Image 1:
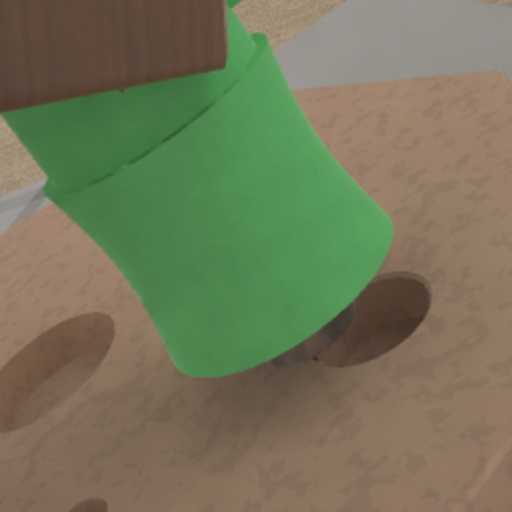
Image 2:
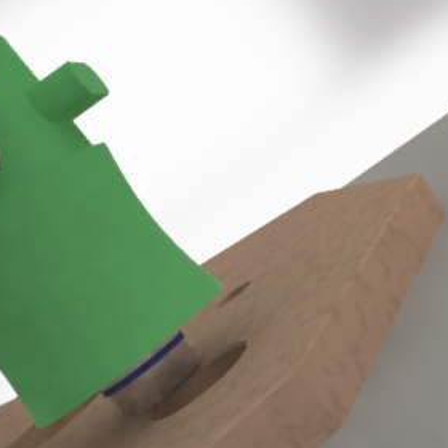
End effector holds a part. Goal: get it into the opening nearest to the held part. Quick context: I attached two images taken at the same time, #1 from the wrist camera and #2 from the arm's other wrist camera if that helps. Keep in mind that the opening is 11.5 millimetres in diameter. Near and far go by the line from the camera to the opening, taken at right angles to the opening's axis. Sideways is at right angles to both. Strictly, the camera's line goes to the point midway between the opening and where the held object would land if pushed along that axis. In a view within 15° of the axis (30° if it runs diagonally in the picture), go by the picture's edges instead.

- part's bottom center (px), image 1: [310, 330]
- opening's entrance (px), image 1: [368, 317]
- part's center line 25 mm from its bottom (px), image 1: [153, 113]
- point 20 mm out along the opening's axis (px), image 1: [251, 140]
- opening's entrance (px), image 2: [200, 379]
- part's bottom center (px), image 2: [166, 389]
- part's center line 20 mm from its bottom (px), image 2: [42, 246]
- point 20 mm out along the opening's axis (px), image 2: [71, 232]
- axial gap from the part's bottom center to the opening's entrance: 0.5 mm
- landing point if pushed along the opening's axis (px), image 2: [169, 393]
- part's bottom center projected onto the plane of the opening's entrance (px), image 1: [312, 334]
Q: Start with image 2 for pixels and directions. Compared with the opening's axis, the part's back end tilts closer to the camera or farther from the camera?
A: farther
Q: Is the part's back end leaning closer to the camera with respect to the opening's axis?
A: no
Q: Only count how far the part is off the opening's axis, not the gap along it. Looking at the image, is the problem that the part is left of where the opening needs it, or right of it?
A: It's left of it.
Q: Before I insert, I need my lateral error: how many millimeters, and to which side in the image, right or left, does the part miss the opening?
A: 3.2 mm, left
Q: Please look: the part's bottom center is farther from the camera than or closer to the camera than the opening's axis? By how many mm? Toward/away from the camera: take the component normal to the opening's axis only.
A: farther, 4.6 mm
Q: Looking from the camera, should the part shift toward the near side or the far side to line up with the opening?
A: Near side
